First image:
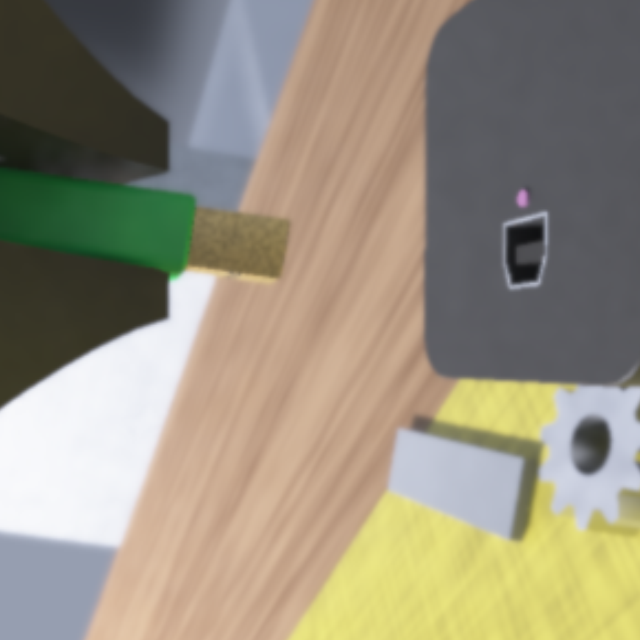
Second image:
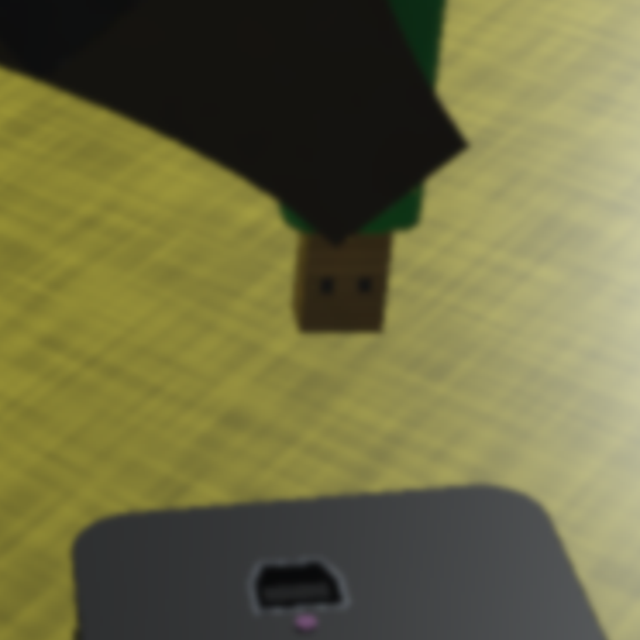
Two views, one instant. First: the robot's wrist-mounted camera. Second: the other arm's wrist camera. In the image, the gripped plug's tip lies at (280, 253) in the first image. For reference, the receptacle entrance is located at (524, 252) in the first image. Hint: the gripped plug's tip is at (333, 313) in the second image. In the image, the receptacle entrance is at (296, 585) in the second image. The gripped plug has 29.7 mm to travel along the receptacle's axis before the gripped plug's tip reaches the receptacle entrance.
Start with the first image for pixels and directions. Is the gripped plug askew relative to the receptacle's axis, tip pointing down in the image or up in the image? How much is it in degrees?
down, 7°

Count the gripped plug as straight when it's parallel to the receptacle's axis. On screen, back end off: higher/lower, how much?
Higher, 7°

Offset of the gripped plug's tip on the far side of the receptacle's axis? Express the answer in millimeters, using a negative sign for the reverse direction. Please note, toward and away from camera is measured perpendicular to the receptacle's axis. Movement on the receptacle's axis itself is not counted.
4.8

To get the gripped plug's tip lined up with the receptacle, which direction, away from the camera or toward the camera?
toward

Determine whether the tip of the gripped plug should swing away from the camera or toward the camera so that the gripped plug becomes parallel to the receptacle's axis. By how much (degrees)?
away, 7°

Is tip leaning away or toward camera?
toward

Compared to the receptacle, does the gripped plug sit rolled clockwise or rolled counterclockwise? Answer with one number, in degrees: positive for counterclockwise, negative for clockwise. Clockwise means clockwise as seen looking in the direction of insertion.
1
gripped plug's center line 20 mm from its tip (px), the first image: (124, 231)
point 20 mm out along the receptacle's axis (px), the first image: (369, 250)
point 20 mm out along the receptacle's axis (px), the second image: (287, 406)
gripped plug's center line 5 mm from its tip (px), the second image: (338, 269)
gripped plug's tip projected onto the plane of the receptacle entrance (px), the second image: (345, 582)
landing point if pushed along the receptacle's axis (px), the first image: (503, 255)

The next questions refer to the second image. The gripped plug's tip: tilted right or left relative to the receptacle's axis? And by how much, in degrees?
left, 7°
